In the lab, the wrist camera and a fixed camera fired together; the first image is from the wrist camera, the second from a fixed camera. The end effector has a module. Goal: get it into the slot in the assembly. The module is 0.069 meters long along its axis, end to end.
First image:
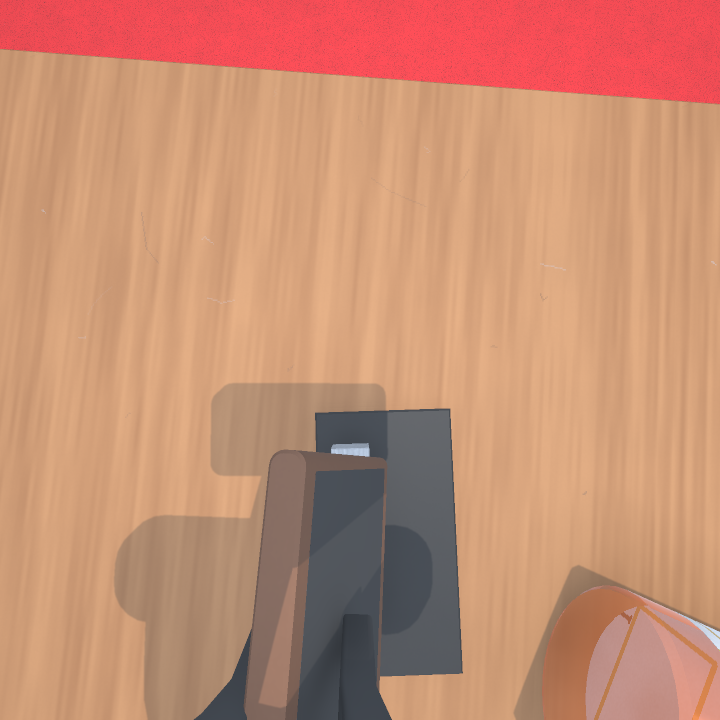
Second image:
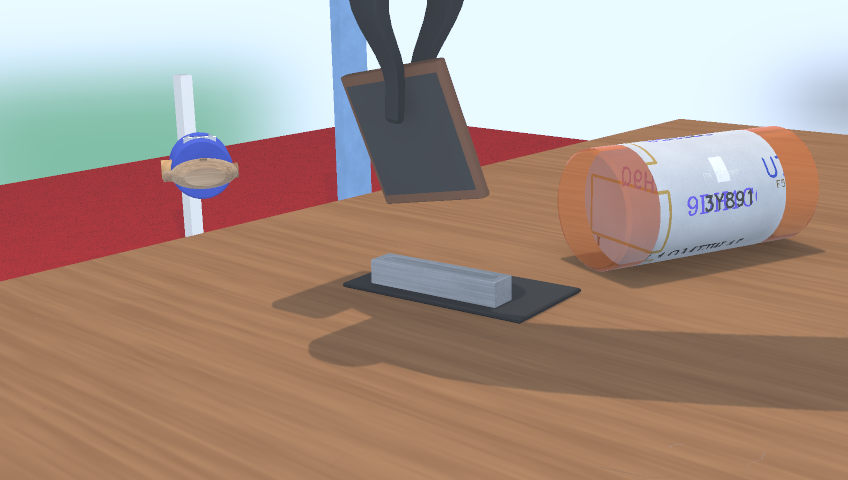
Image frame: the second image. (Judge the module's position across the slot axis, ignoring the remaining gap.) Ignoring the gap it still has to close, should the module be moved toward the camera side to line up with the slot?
Yes

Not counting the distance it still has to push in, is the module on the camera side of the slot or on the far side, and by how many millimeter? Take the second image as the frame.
On the far side, 8.8 mm.

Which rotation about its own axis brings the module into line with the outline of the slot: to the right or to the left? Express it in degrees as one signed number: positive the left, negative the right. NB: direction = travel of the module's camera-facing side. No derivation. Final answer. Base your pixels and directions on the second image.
-4

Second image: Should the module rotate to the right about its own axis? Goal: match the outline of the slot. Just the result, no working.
Yes

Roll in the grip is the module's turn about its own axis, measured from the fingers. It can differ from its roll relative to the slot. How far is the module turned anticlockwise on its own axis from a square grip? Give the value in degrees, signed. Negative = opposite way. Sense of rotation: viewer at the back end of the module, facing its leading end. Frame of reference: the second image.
-1

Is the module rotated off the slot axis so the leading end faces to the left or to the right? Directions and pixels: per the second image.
Right
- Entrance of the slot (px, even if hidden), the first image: (353, 548)
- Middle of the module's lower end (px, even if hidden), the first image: (373, 571)
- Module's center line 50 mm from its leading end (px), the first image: (313, 640)
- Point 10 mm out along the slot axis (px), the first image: (352, 559)
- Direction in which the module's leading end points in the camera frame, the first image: [0.25, 0.25, 0.94]
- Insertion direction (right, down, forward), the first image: [0.00, 0.07, 1.00]
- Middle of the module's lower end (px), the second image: (436, 199)
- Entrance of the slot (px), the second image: (439, 266)
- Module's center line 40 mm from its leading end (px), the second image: (410, 124)
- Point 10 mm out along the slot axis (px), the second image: (438, 247)
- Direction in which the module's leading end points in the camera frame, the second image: [0.32, 0.89, 0.32]
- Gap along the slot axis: 0.0324 m
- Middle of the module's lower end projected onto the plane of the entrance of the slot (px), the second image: (437, 262)
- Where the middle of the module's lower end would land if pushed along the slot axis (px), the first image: (370, 532)

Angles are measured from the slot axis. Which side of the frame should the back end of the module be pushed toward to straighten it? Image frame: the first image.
Right

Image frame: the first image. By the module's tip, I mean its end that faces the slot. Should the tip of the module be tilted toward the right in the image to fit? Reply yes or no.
no

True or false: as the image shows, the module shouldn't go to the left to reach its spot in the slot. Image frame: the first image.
False

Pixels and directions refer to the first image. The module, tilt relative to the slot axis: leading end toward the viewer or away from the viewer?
Away

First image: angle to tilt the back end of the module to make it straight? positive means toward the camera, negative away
-11°

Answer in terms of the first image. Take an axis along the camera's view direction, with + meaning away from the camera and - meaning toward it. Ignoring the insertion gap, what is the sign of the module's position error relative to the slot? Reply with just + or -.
-
